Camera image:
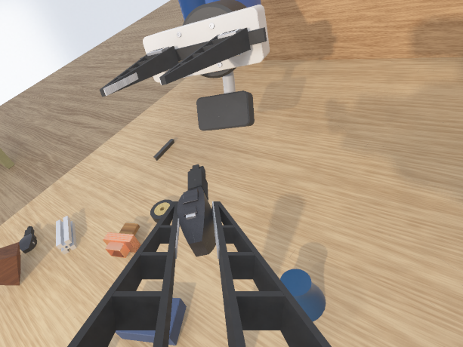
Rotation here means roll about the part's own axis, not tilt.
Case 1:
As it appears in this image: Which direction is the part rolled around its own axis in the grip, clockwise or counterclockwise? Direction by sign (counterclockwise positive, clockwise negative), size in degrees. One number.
19

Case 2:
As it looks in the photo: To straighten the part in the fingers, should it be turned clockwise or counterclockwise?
Clockwise

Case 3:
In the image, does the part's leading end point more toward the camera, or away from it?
Away
